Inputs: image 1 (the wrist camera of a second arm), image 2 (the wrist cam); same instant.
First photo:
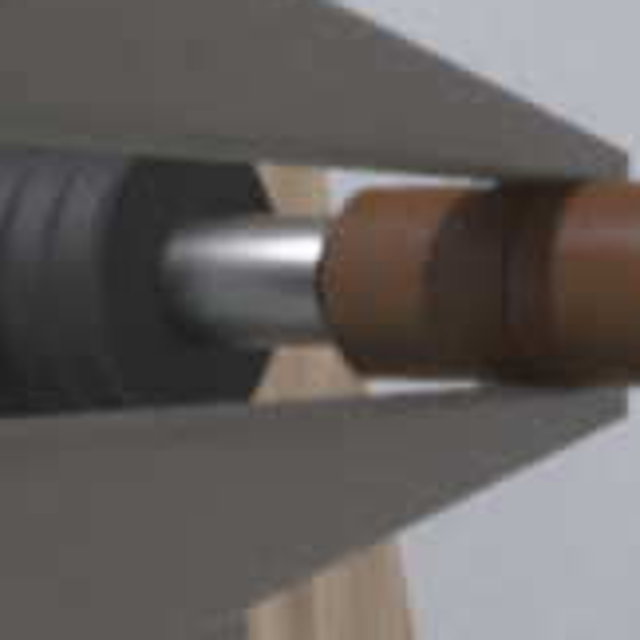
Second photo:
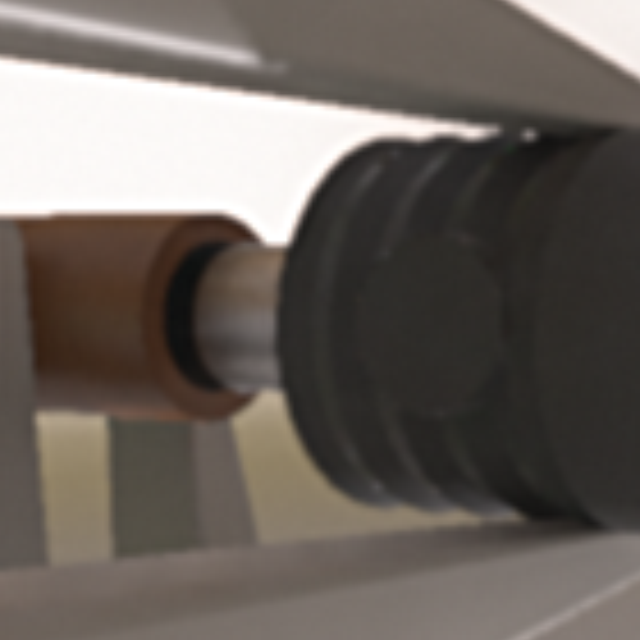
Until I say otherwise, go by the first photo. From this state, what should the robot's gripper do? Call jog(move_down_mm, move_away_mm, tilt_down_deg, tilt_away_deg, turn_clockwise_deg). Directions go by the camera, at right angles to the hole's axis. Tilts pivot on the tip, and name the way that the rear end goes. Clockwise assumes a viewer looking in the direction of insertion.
jog(0.1, 0.0, 0, 0, 0)
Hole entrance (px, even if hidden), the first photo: x=374, y=283
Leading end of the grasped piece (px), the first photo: x=348, y=281
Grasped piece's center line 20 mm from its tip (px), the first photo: x=167, y=281
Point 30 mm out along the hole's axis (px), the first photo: x=107, y=282
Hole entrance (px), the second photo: x=215, y=315
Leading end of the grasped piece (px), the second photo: x=241, y=316
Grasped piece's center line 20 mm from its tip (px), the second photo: x=434, y=322
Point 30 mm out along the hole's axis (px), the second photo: x=508, y=322
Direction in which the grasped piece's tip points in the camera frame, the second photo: [-0.85, -0.01, 0.53]
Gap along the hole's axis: 3 mm
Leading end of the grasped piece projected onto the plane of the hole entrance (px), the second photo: x=216, y=315
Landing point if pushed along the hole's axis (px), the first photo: x=374, y=281
